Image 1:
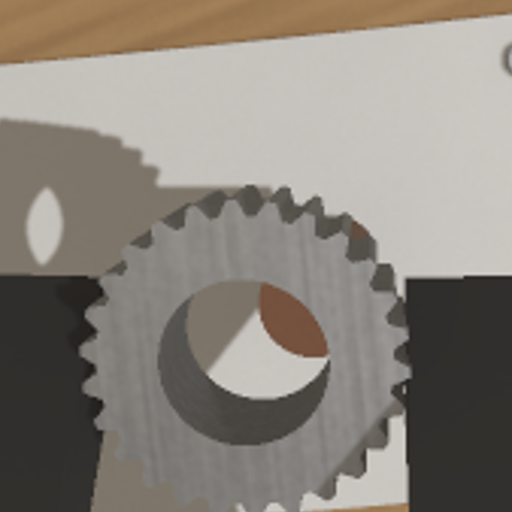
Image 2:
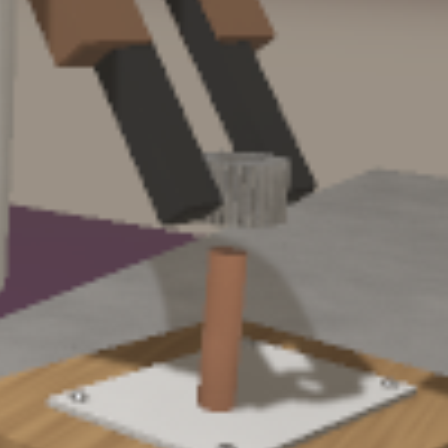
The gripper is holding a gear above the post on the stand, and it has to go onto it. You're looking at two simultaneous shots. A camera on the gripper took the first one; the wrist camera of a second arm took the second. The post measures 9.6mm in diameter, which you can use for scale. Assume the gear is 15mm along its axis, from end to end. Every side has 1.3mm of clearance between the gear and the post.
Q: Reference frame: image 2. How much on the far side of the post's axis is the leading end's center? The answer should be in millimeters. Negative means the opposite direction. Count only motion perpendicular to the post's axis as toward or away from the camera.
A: +3.4
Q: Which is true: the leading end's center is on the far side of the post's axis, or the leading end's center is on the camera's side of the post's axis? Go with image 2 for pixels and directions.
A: Far side
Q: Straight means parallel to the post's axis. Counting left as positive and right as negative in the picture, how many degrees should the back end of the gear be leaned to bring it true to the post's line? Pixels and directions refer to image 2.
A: -2°
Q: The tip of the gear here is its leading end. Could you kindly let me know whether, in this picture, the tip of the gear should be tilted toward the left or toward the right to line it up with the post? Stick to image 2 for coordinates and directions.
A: The tip should be tilted toward the left.
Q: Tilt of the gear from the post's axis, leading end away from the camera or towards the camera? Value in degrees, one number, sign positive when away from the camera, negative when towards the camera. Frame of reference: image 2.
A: 0
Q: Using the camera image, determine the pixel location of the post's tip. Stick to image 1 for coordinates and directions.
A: [313, 304]
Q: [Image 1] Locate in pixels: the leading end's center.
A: [261, 326]
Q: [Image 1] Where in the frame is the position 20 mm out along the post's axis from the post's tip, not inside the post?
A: [294, 342]
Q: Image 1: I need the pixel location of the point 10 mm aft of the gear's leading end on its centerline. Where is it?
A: [249, 349]
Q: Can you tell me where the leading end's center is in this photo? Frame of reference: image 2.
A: [238, 218]
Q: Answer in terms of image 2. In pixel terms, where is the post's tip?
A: [228, 251]
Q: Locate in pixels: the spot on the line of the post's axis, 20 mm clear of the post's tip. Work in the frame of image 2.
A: [234, 171]
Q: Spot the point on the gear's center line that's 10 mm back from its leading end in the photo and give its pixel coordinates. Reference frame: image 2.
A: [240, 178]
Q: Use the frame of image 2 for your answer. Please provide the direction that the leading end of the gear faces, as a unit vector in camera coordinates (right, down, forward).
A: [-0.04, 0.99, 0.13]
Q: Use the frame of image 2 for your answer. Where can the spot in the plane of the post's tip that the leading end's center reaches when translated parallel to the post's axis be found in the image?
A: [235, 248]
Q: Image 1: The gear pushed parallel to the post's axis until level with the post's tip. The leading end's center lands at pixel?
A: [270, 313]
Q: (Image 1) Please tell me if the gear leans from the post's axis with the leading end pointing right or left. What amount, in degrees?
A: 1° left
